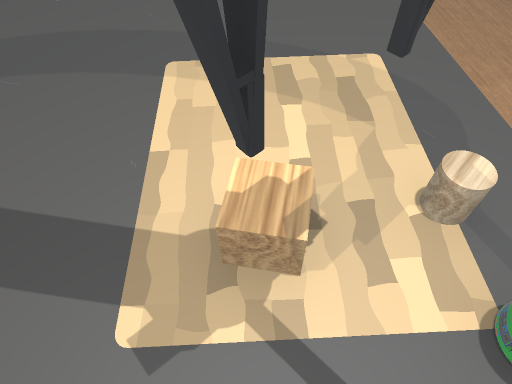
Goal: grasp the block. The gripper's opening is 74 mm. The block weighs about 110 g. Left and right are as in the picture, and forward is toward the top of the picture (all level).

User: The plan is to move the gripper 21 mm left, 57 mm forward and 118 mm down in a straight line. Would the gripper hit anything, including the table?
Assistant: Yes.
